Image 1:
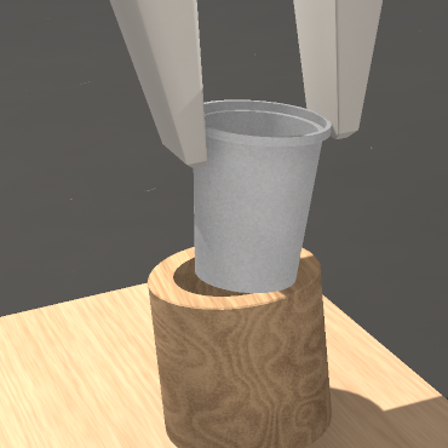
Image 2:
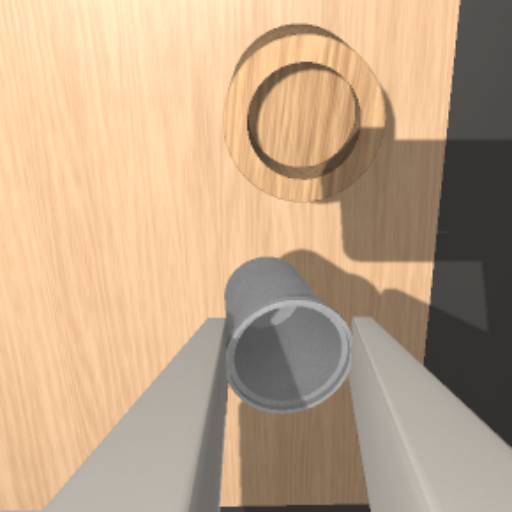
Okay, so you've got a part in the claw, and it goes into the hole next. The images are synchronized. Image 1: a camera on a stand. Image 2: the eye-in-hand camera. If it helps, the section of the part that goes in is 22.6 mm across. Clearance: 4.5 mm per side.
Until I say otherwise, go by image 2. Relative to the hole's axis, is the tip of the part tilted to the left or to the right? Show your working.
Tip at [264, 293]
30 mm back along its center line: [285, 346]
If it were straight, that would be at [264, 345]
The difference has a component of 20.9 px to the right
At about 4.1 px/mm, that's 20.9 / 4.1 = 5.1 mm
Its tail end leans asin(5.1 / 30) = 10° that way, so its tip points to the left
So: left
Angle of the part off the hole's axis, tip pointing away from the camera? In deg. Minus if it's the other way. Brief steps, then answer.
Tip at [264, 293]
30 mm back along its center line: [285, 346]
If it were straight, that would be at [264, 345]
The difference has a component of 4.2 px further from the camera
At about 3.59 px/mm, that's 4.2 / 3.59 = 1.2 mm
Its tail end leans asin(1.2 / 30) = 2° that way, so its tip points nearer to the camera
So: -2
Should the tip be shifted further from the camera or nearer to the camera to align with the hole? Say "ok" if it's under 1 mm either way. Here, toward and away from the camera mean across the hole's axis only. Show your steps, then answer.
Image 2: tip at [264, 293], hole at [304, 123]
Image 1: tip at [245, 273], hole at [233, 271]
Let g be the gap along the axis, d the offset away from image 2's camera, and s the offset to the right in image 2
s ≈ -15.0 mm
In image 2 it looks 41.1 mm out along the axis: 0.19 g + 0.96 d + 0.19 s = 41.1
In image 1 it looks -0.8 mm out along the axis: 0.92 g - 0.36 d + 0.15 s = -0.8
Solving: g = 18.1 mm, d = 42.2 mm
So: nearer
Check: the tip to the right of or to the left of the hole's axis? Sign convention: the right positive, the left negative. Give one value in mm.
-15.0
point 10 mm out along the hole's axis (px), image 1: [229, 235]
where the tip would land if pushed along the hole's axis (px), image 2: [264, 269]
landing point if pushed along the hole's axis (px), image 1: [252, 346]
